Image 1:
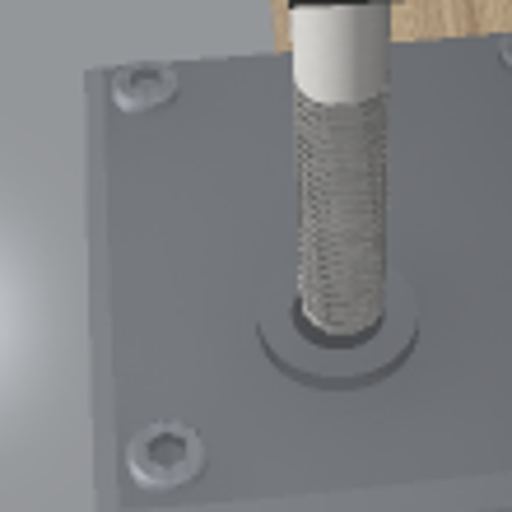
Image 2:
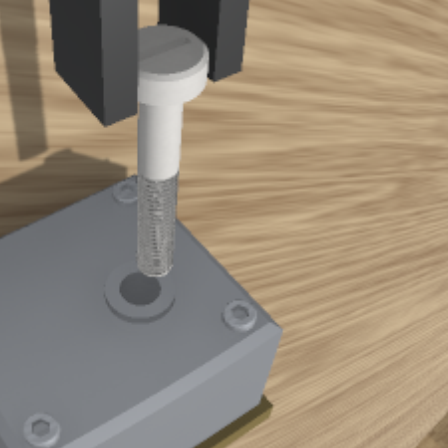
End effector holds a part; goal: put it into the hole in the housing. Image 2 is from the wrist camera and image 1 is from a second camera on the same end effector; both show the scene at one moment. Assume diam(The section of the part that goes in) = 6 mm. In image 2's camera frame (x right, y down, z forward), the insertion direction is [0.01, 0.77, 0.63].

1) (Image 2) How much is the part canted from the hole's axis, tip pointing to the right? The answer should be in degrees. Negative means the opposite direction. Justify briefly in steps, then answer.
Tip at [154, 263]
30 mm back along its center line: [159, 127]
If it were straight, that would be at [159, 127]
The difference has a component of 0.0 px to the right
At about 7.55 px/mm, that's 0.0 / 7.55 = 0.0 mm
Its tail end leans asin(0.0 / 30) = 0° that way
Answer: 0
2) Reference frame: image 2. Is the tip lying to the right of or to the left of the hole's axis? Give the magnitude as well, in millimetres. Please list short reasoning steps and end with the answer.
Tip at [154, 263], hole at [140, 288]
Gap along the axis ≈ 4.8 mm
Pushed straight in, it lands at [154, 280]
Its miss has a component of 13.6 px to the right
Scale that way ≈ 6.0 px/mm
Offset = 13.6 / 6.0 = 2.3 mm
Answer: Right, 2.3 mm
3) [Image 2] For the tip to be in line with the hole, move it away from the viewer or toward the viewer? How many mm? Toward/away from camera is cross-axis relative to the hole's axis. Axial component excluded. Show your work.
Image 2: tip at [154, 263], hole at [140, 288]
Image 1: tip at [343, 302], hole at [338, 312]
Let g be the gap along the axis, d the offset away from image 2's camera, and s the offset to the right in image 2
s ≈ 2.3 mm
In image 2 it looks 4.1 mm out along the axis: 0.57 g + 0.82 d - 0.01 s = 4.1
In image 1 it looks 0.7 mm out along the axis: 0.61 g - 0.39 d - 0.69 s = 0.7
Solving: g = 4.8 mm, d = 1.7 mm
Answer: Toward, 1.7 mm
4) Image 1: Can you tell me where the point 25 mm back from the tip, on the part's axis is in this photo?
[340, 45]
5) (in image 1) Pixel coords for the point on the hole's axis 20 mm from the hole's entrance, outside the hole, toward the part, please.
[336, 125]
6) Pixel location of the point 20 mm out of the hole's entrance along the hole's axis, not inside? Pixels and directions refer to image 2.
[141, 210]
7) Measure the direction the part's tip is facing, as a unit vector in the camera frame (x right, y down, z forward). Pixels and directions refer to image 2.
[0.01, 0.77, 0.63]
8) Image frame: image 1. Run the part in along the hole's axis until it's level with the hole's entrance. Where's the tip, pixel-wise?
[343, 342]
